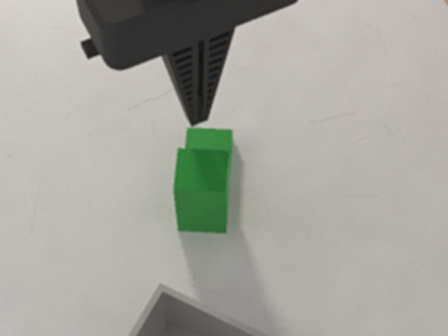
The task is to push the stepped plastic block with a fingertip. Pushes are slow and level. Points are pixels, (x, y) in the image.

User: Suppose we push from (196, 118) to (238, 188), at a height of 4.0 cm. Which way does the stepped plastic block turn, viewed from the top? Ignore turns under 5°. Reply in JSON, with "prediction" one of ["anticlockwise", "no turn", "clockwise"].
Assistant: {"prediction": "clockwise"}
